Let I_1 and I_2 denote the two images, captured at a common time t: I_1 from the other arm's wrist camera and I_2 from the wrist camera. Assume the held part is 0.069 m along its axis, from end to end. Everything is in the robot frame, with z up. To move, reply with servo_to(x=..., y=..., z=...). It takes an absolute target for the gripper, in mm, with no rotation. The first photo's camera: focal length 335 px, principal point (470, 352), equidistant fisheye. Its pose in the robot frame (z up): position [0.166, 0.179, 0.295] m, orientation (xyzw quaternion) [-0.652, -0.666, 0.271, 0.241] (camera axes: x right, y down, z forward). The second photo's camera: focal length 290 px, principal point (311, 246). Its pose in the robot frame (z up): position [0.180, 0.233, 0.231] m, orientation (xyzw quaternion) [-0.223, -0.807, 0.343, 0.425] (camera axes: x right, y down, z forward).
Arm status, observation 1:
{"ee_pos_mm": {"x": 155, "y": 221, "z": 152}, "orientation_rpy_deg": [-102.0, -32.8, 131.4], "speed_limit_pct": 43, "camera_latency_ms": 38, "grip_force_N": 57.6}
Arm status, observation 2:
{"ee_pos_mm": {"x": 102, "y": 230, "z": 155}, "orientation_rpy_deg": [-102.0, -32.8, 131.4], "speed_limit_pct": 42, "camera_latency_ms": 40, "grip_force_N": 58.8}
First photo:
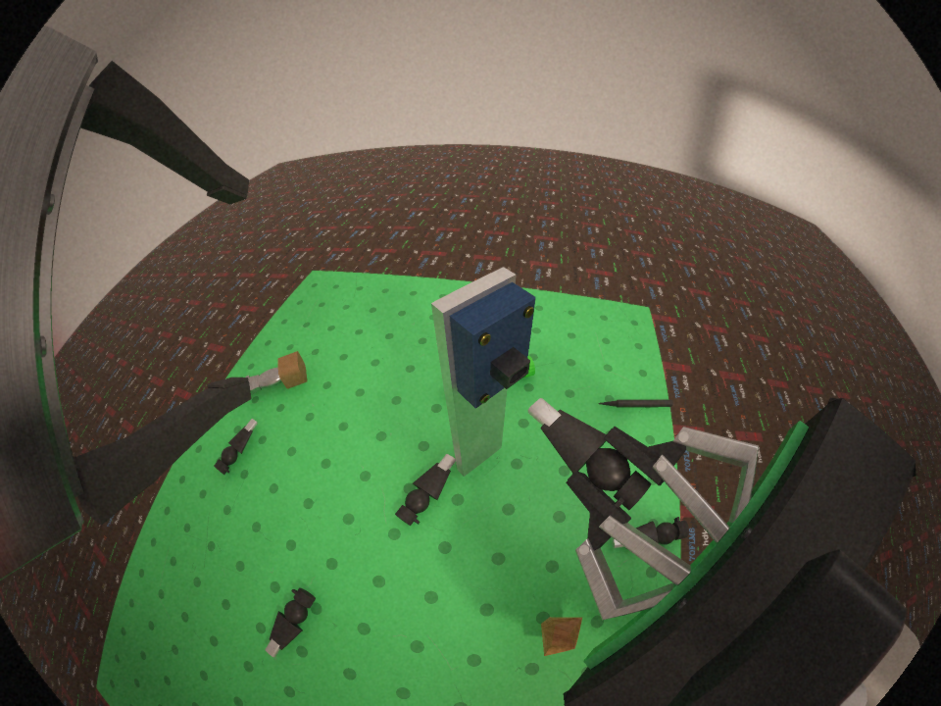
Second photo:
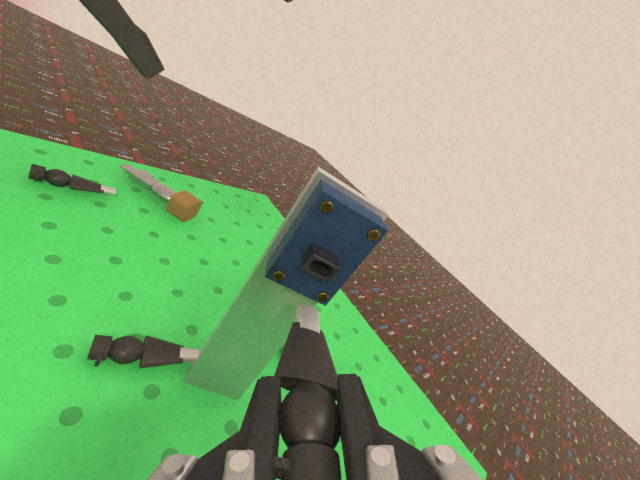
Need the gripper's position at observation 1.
{"x": 155, "y": 221, "z": 152}

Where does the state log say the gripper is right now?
{"x": 102, "y": 230, "z": 155}
